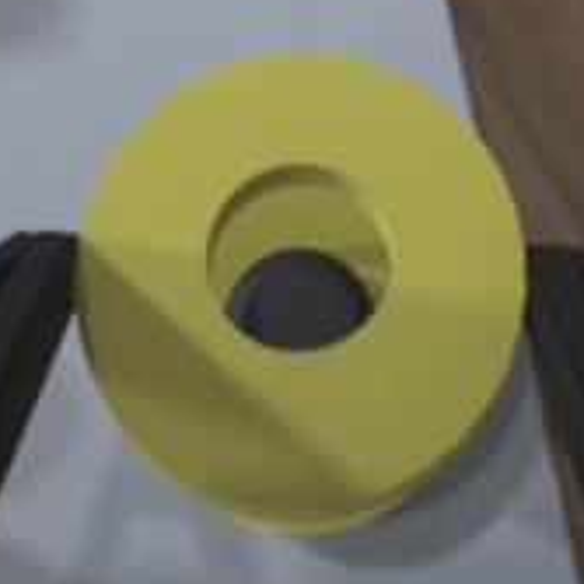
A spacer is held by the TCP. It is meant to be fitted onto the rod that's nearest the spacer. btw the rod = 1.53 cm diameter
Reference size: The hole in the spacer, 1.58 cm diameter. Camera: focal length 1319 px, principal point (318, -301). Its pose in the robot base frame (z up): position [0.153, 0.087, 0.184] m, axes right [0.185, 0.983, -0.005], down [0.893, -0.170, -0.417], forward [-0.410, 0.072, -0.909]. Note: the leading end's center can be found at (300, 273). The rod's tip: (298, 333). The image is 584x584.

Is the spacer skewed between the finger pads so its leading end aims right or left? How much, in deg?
Right, 2°
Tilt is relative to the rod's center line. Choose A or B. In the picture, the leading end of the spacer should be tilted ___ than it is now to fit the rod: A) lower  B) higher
B
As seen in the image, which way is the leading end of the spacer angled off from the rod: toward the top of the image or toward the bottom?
bottom
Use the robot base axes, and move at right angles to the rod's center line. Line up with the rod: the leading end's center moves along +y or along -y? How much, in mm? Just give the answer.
-y, 1.4 mm
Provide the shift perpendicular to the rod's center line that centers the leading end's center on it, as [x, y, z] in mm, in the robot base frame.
[4.8, -1.4, 0.0]
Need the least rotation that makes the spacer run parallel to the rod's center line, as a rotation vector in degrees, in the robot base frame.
[3, 20, 0]
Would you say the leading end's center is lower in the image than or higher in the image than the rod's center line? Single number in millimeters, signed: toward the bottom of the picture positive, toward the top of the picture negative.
-5.0
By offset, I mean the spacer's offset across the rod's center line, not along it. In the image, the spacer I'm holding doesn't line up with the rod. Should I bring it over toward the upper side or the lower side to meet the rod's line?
lower
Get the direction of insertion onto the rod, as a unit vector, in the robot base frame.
[0.00, 0.00, -1.00]
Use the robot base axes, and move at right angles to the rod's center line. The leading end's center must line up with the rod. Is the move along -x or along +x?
+x
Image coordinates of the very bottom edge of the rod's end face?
(298, 400)
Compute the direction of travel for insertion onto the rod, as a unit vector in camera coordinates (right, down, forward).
[0.01, 0.42, 0.91]
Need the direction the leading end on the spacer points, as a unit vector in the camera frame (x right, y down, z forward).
[0.02, 0.70, 0.71]
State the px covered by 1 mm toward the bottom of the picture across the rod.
11.7
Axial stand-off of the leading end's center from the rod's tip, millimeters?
Unclear from nearly end-on: probably 10 to 25 mm. A side view would settle it.
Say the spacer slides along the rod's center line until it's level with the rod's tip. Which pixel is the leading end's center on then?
(303, 276)
